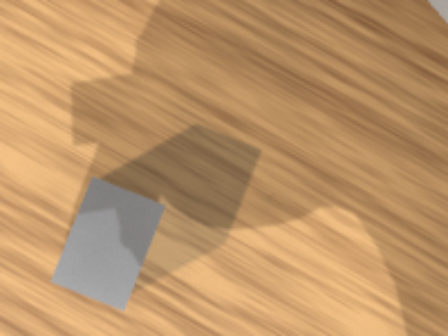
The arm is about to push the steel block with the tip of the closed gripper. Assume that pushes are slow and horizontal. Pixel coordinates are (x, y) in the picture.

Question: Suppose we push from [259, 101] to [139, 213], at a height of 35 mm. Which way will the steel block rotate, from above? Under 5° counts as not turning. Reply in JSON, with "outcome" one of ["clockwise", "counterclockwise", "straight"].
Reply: {"outcome": "straight"}
